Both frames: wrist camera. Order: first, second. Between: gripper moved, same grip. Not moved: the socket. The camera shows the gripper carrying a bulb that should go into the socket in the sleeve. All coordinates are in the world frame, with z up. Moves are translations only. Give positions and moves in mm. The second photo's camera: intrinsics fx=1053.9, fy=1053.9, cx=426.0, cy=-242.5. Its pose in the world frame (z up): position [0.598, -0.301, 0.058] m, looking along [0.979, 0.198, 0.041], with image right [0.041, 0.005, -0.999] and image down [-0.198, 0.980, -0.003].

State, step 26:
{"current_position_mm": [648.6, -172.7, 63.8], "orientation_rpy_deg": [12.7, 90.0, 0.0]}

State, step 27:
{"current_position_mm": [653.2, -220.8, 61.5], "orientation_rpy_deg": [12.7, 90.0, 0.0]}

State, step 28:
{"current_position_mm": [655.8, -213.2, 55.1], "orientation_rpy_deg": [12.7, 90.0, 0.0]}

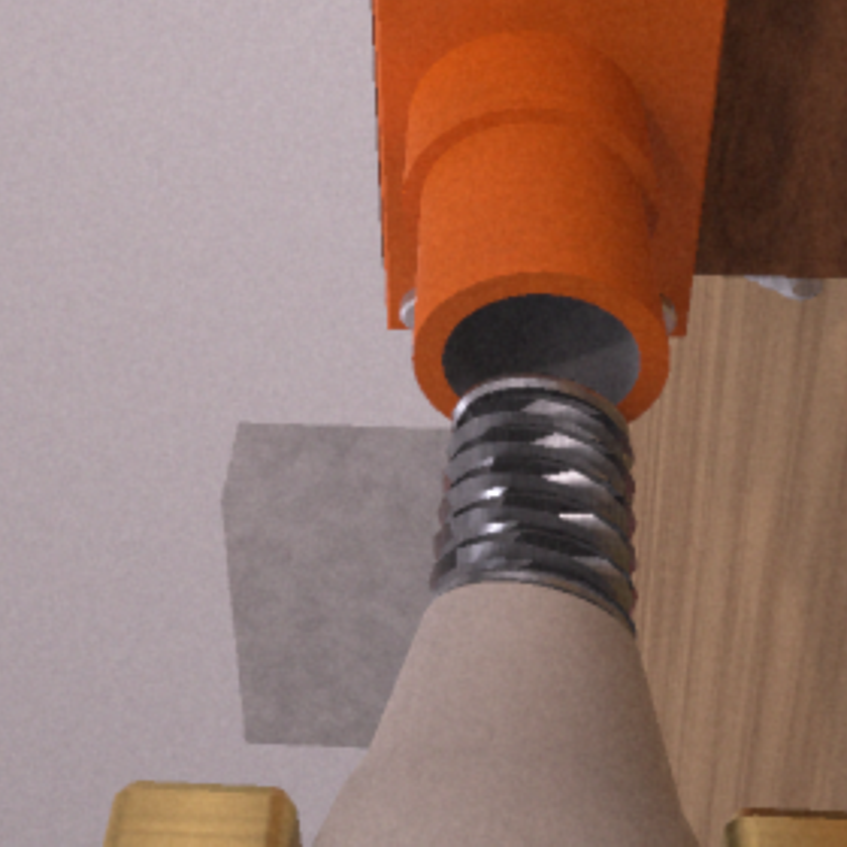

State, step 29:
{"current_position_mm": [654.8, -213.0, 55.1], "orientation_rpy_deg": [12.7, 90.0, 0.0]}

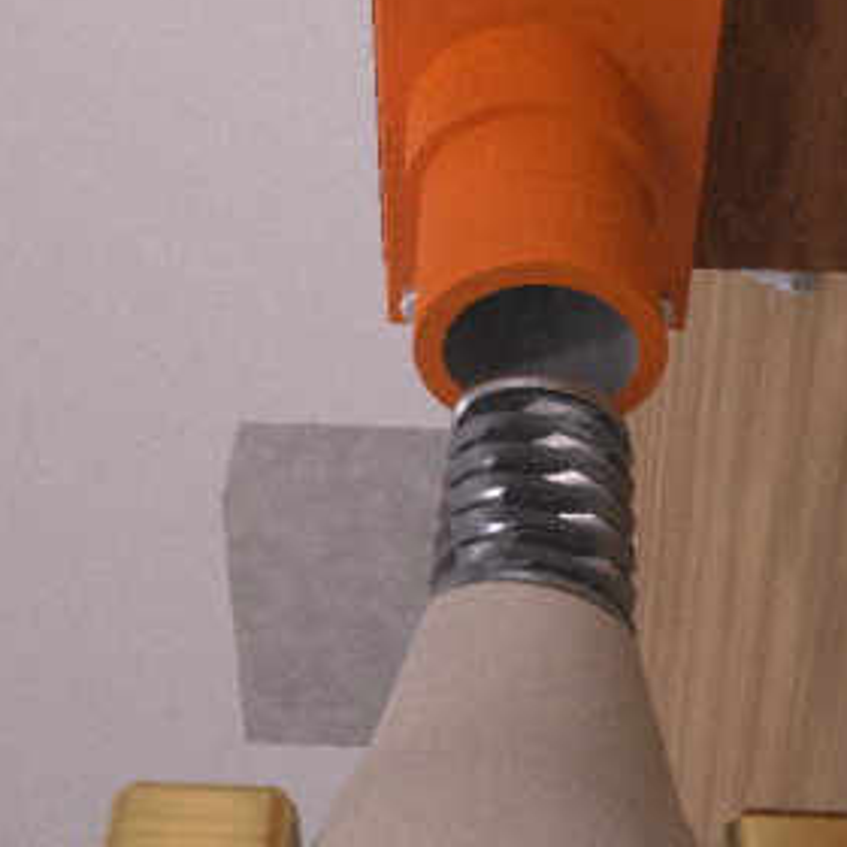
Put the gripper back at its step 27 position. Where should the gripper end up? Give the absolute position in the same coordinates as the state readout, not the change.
[653.2, -220.8, 61.5]
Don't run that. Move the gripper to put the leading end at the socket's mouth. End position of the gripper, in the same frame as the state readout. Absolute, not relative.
[656.6, -219.2, 55.2]
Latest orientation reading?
[12.7, 90.0, 0.0]
